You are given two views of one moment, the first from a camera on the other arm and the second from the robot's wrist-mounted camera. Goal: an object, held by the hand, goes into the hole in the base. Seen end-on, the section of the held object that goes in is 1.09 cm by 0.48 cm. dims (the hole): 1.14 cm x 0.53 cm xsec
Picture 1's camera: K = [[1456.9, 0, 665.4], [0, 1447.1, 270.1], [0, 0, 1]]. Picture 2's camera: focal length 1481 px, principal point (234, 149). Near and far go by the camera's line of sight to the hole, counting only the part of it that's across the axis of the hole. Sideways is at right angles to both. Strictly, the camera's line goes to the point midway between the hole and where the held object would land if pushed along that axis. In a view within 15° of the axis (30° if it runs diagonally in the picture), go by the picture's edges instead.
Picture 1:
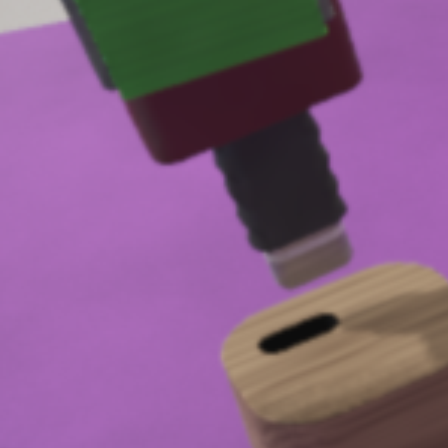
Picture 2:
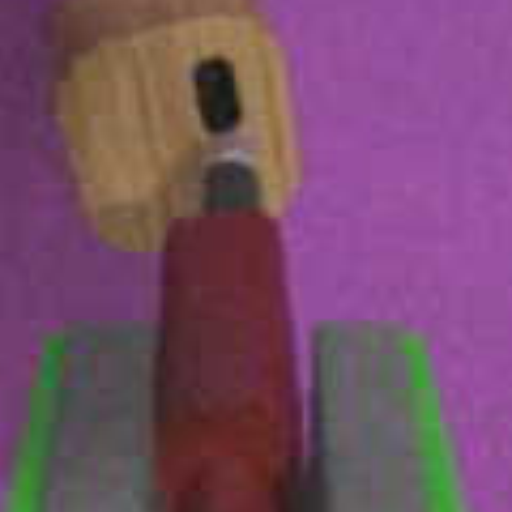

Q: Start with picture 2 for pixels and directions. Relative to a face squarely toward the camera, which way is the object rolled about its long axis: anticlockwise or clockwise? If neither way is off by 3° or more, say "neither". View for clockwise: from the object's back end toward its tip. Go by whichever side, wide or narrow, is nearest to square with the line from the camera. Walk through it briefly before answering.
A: Across its tip, its midline runs from (215, 172) to (254, 168)
Square to the camera, that would run from (215, 170) to (254, 170)
So it's rolled about 7° anticlockwise
Answer: anticlockwise

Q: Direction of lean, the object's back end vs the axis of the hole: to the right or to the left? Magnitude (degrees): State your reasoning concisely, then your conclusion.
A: Tip at (234, 170)
50 mm back along its center line: (235, 466)
If it were straight, that would be at (336, 491)
The difference has a component of 88.2 px to the left
At about 11.29 px/mm, that's 88.2 / 11.29 = 7.8 mm
Its back end leans asin(7.8 / 50) = 9° that way, so its tip points to the right
Answer: 9° left

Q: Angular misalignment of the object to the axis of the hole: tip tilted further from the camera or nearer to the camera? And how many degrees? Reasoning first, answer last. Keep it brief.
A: Tip at (234, 170)
50 mm back along its center line: (235, 466)
If it were straight, that would be at (336, 491)
The difference has a component of 46.0 px nearer to the camera
At about 7.61 px/mm, that's 46.0 / 7.61 = 6.0 mm
Its back end leans asin(6.0 / 50) = 7° that way, so its tip points further from the camera
Answer: 7° further

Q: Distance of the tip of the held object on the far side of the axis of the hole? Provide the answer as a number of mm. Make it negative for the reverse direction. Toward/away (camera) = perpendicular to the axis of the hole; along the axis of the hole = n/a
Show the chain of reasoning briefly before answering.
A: Picture 2: tip at (234, 170), hole at (217, 96)
Picture 1: tip at (314, 267), hole at (299, 333)
Let g be the gap along the axis, d the offset away from picture 2's camera, and s the offset to the right in picture 2
s ≈ -0.7 mm
In picture 2 it looks 8.8 mm out along the axis: 0.56 g + 0.83 d = 8.8
In picture 1 it looks 7.9 mm out along the axis: 0.82 g + 0.17 d + 0.55 s = 7.9
Solving: g = 9.2 mm, d = 4.4 mm
Answer: +4.4
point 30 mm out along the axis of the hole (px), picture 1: (242, 144)
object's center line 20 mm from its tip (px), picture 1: (272, 157)
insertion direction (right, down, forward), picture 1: [0.09, 0.81, 0.58]
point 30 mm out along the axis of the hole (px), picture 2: (267, 251)
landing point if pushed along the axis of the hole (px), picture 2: (221, 126)
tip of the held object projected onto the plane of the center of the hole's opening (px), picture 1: (330, 321)
